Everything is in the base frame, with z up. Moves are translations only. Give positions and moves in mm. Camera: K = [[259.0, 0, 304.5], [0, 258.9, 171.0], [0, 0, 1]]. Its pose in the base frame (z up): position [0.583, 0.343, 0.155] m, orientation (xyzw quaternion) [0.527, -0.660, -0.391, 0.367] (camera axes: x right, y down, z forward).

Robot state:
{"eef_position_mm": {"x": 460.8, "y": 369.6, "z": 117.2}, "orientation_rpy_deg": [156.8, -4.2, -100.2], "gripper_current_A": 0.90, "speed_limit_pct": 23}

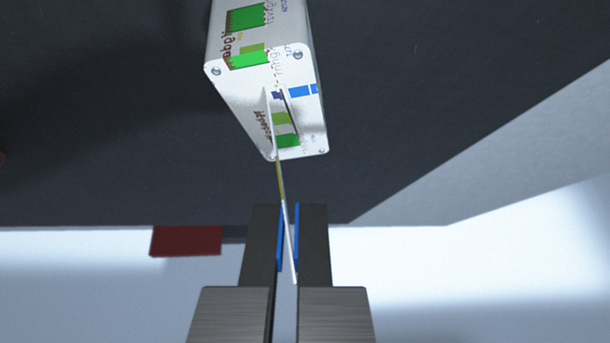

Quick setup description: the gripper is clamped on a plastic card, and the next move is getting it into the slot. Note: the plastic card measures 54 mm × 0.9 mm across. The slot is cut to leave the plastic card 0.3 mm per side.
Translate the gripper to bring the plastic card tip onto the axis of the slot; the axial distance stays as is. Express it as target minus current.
{"x": -5.4, "y": -10.6, "z": 0.0}
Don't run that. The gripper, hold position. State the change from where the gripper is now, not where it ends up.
{"x": 0.0, "y": 0.0, "z": 0.0}
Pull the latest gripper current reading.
0.90 A
